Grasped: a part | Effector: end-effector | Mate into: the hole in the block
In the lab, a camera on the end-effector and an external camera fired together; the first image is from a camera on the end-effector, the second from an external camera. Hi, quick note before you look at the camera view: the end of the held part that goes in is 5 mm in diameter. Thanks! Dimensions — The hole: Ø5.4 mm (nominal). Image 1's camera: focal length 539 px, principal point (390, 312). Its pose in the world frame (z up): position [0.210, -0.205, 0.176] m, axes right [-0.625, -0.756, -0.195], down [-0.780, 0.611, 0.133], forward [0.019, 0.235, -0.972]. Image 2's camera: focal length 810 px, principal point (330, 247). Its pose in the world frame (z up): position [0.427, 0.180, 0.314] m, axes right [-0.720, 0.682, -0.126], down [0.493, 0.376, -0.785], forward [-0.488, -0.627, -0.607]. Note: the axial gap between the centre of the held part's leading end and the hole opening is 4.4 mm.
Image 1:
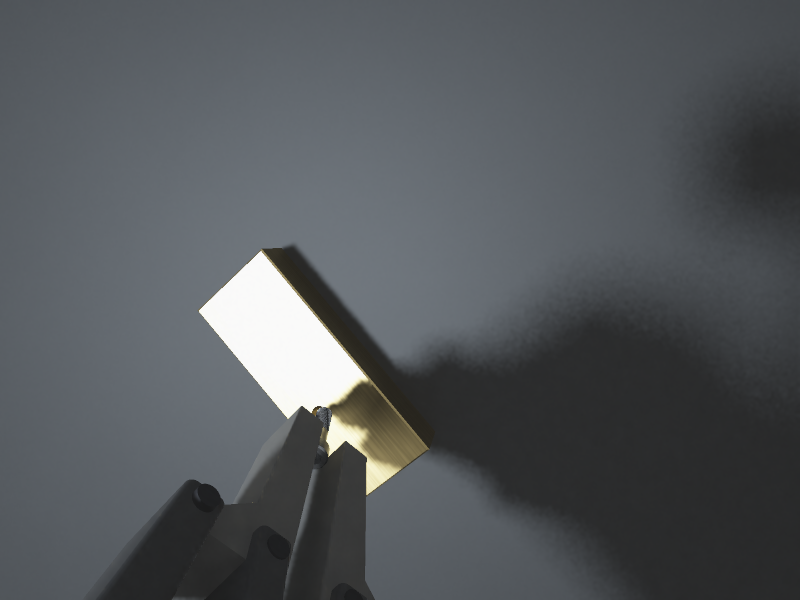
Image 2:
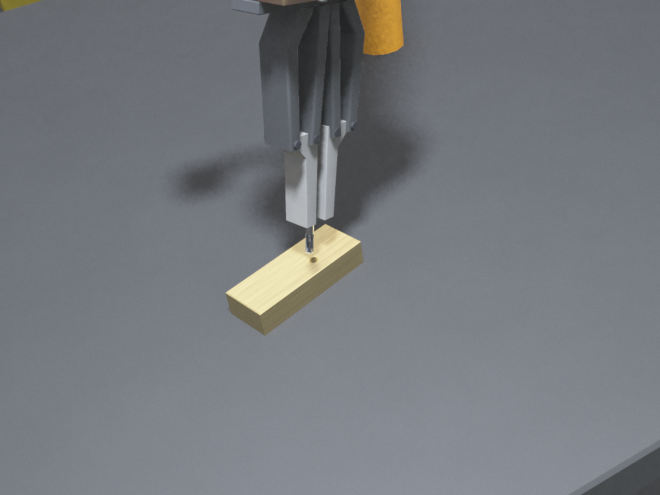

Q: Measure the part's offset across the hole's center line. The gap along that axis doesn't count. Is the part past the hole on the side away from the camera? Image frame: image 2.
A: Yes

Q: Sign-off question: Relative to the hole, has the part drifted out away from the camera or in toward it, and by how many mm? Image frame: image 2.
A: Out away from the camera, 3 mm

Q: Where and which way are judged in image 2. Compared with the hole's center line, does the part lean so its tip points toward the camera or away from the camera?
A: toward

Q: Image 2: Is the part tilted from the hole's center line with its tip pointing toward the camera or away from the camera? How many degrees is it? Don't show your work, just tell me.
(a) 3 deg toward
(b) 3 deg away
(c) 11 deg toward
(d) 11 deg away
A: c

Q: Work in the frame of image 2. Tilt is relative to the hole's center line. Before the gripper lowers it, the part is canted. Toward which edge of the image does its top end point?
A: Right

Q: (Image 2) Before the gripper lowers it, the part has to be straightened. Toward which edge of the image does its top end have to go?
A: Left
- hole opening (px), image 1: (319, 414)
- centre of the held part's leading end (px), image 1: (324, 413)
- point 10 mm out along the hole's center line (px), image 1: (309, 424)
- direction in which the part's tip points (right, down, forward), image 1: [0.00, -0.30, 0.95]
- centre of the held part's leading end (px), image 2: (309, 251)
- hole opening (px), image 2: (313, 260)
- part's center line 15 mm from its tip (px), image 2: (309, 228)
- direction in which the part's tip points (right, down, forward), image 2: [-0.03, 0.90, 0.44]
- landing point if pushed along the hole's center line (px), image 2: (310, 257)
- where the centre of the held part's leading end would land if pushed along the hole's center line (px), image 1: (328, 409)
